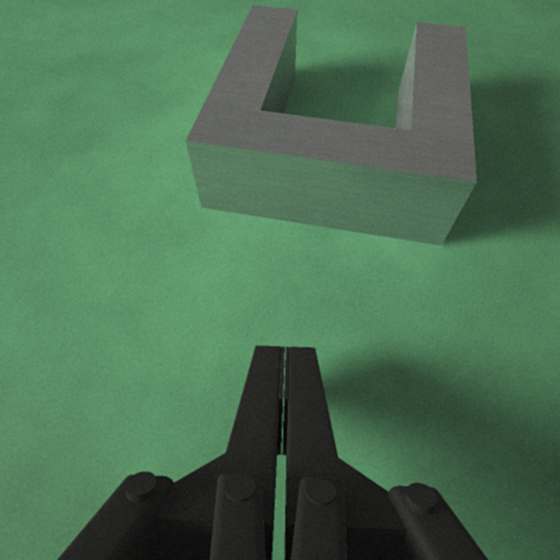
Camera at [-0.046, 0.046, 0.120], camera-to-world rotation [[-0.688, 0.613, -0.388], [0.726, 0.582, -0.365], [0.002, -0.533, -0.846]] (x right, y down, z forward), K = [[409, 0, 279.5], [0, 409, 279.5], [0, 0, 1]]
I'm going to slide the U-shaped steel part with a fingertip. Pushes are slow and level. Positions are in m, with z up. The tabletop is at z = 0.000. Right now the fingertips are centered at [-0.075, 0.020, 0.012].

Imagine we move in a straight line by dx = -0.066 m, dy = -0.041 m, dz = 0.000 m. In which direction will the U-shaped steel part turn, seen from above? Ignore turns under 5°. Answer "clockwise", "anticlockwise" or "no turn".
no turn
